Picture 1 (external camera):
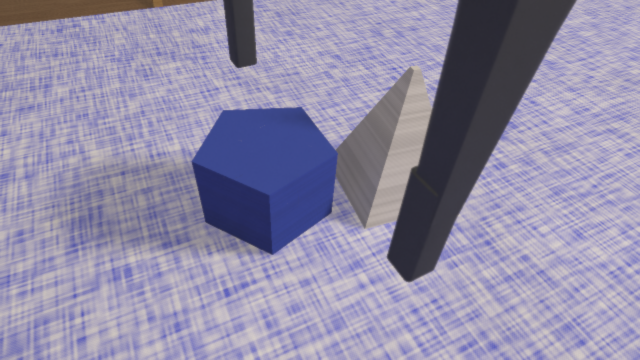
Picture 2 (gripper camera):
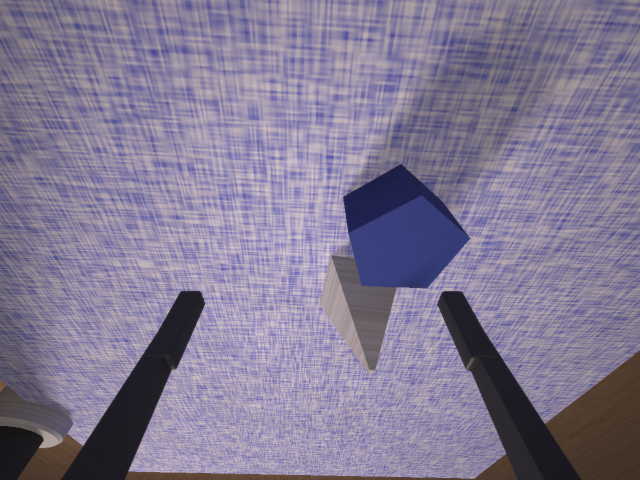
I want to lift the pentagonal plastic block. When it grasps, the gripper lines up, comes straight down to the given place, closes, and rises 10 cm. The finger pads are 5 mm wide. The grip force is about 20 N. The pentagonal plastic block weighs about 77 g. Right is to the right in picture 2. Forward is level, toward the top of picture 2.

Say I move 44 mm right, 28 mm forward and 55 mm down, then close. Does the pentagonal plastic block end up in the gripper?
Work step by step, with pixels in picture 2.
Open fingertips: (317, 174) and (503, 174)
Their height above the table: 16 mm
Way in: clear.
The fingers overlap it by 22 mm from their tips.
They meet a corner or a slope.
That's too steep for friction to hold.
Answer: No.

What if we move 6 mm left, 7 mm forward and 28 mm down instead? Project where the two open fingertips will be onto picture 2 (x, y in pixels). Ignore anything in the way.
(208, 241) and (407, 241)

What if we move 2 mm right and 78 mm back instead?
(241, 393) and (406, 393)
